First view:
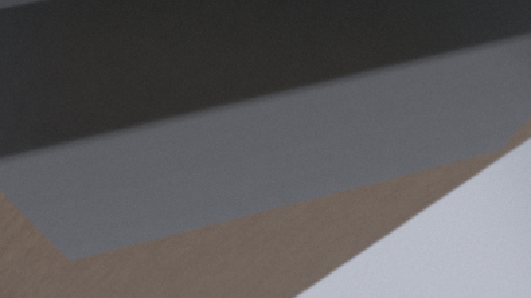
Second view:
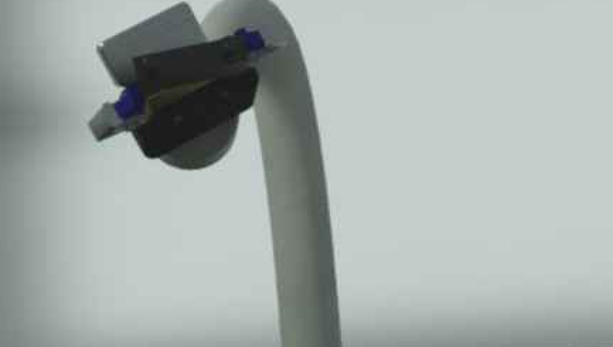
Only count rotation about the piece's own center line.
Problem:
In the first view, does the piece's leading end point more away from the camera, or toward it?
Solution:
away
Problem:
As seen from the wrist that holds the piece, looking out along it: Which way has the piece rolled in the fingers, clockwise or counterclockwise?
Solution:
counterclockwise
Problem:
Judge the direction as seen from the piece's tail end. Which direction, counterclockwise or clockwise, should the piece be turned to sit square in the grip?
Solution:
clockwise
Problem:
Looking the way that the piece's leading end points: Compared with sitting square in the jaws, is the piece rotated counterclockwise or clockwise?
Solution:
counterclockwise
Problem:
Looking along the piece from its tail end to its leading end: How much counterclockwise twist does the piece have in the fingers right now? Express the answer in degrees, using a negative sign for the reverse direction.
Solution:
16
